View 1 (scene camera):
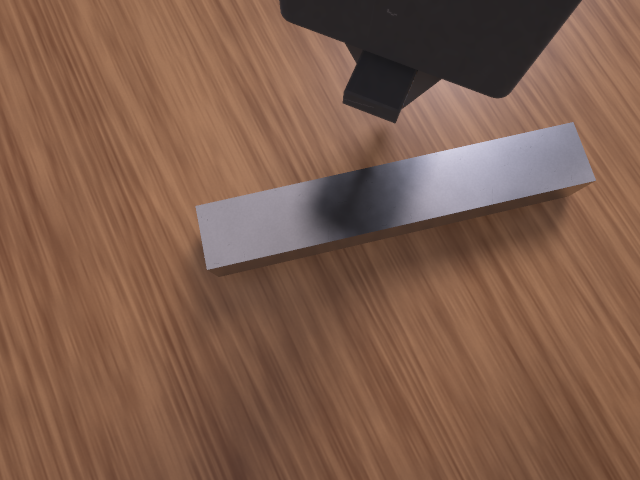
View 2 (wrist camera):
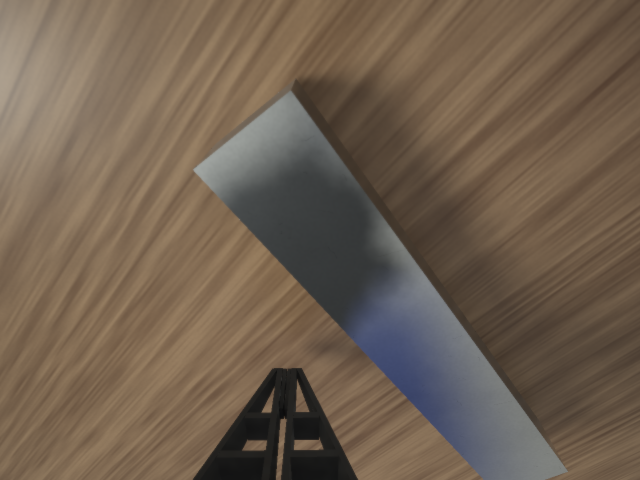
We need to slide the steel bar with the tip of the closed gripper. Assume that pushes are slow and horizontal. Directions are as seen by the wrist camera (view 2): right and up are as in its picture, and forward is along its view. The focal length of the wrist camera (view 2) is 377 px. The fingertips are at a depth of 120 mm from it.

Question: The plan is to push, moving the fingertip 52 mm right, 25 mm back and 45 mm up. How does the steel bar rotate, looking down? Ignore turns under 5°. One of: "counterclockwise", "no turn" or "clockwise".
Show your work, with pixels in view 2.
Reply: The push goes from (287, 373) to (484, 229).
In view 2, it goes mostly right.
The center of mass is at (420, 334).
The push's line passes above the center of mass.
Pushing right, above the center of mass, turns it clockwise.
Answer: clockwise
